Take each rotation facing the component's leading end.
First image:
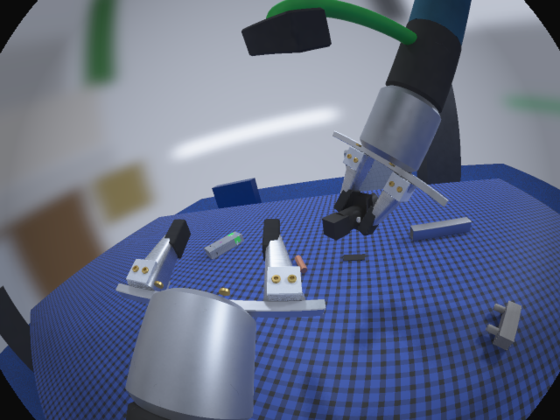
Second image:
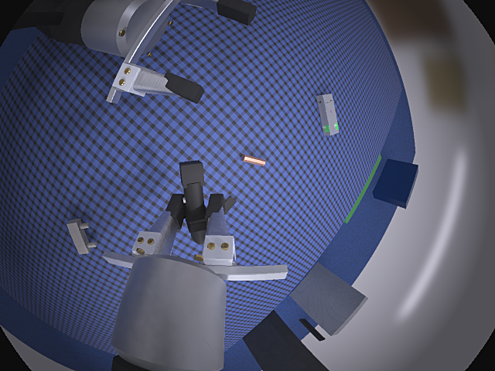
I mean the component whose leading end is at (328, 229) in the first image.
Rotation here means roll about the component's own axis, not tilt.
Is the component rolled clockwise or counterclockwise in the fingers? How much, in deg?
26° counterclockwise

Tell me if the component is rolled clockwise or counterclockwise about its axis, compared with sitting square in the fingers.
counterclockwise
